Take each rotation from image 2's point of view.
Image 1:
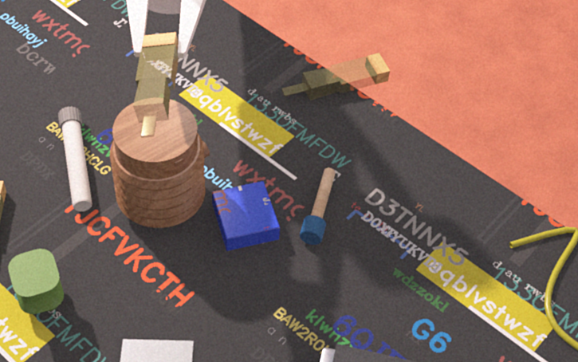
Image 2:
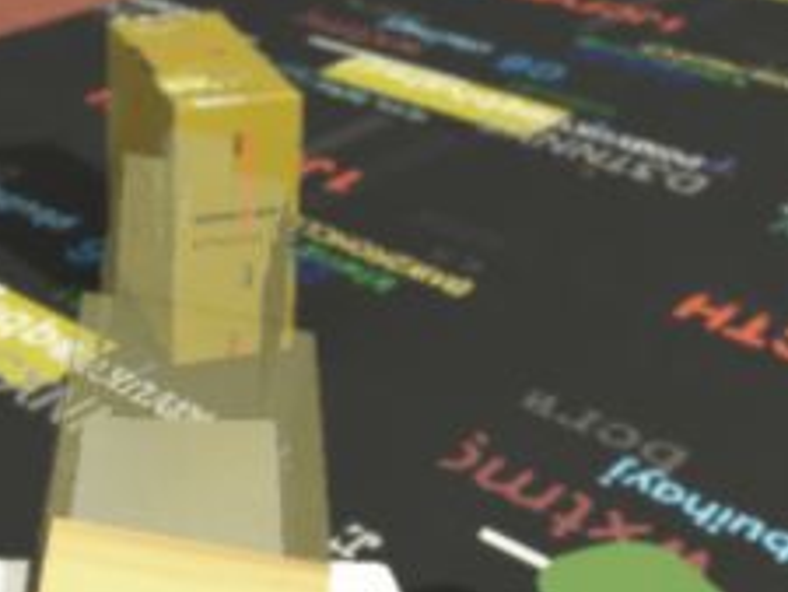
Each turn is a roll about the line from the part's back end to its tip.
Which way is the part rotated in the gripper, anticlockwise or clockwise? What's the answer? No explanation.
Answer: clockwise
